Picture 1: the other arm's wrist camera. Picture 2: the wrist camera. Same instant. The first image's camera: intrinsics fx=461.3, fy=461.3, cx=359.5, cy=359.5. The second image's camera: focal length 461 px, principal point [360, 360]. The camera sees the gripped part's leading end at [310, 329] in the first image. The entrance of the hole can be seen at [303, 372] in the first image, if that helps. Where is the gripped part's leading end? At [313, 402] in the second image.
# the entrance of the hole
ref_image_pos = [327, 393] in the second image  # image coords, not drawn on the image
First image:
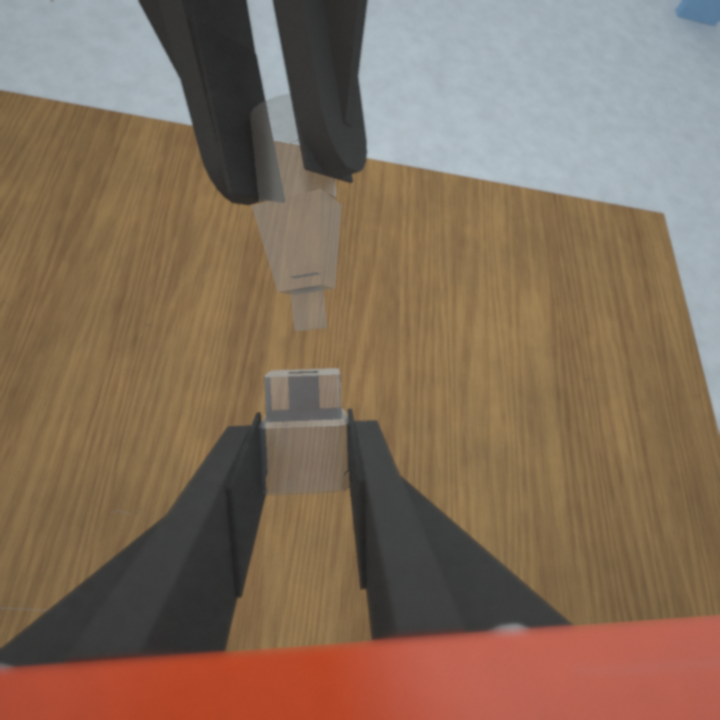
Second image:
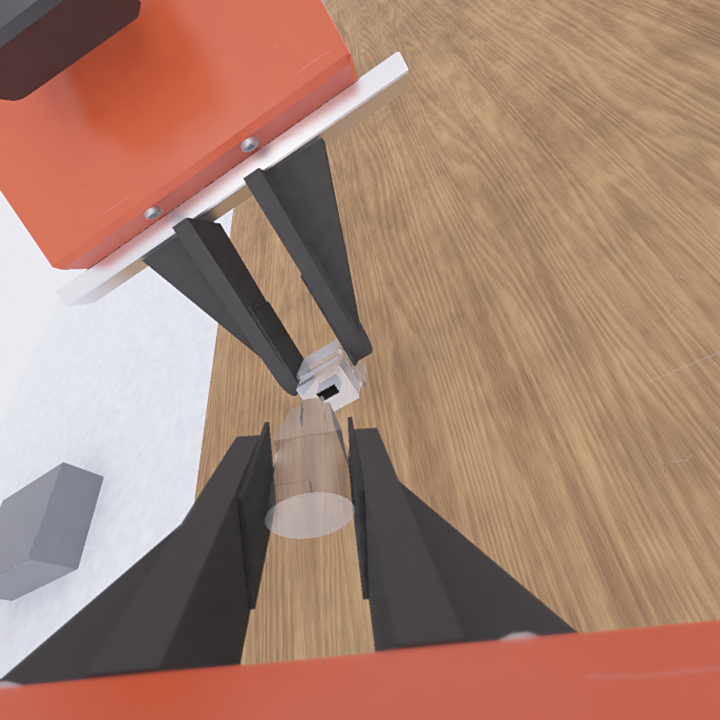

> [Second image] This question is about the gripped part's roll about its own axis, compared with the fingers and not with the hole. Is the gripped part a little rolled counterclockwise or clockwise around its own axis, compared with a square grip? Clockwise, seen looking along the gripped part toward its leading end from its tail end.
Counterclockwise
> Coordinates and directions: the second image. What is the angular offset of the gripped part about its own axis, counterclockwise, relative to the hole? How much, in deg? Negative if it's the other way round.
-23
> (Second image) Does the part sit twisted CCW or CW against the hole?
It sits twisted 23° CW.
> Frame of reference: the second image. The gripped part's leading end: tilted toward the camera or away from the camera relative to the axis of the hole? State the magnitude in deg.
Toward, 1 degree
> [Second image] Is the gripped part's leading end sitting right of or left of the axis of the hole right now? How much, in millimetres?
Left, 3.3 mm
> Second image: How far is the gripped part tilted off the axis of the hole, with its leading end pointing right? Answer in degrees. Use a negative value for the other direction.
-7
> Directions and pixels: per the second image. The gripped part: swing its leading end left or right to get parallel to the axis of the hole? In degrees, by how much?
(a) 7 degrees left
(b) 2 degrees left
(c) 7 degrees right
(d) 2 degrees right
c
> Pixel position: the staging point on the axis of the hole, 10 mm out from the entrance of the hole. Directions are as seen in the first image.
[301, 324]
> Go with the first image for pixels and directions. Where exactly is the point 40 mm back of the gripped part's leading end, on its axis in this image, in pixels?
[290, 133]
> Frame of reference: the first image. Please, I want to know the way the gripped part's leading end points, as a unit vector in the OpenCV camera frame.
[0.10, 0.99, 0.00]
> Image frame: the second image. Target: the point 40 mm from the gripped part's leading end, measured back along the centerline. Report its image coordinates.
[310, 498]
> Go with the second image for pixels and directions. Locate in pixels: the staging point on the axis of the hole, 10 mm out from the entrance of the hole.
[324, 408]
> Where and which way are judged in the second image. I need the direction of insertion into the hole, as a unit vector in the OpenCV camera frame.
[0.03, -0.34, 0.94]
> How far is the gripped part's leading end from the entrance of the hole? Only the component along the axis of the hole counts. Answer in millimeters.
9.1 mm
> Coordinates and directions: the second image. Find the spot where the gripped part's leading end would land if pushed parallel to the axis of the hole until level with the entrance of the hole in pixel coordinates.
[317, 389]
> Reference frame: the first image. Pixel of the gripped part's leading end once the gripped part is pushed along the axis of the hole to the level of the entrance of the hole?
[312, 373]
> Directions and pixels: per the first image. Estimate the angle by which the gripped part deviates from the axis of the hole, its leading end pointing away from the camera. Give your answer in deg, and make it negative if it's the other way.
-5
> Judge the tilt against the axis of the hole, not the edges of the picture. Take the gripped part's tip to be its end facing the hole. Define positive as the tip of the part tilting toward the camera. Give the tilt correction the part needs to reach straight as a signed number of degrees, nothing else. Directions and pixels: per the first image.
-5
